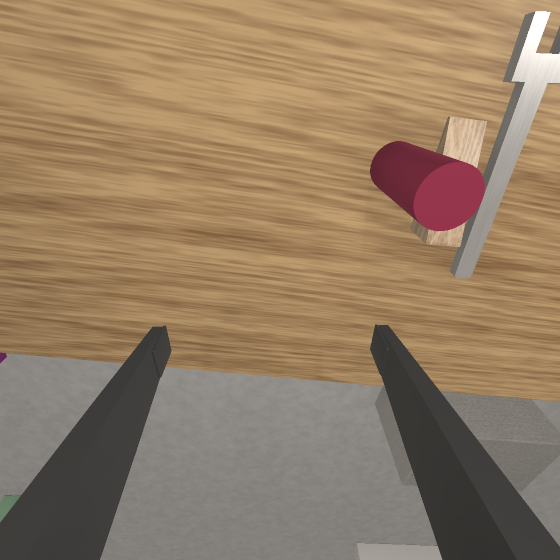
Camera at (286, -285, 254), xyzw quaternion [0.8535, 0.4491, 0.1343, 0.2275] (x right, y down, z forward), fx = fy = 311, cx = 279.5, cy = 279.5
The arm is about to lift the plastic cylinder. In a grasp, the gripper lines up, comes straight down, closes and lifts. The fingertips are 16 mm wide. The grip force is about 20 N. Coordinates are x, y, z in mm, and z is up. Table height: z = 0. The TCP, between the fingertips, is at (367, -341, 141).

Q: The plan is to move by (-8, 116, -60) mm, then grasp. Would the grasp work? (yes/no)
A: no
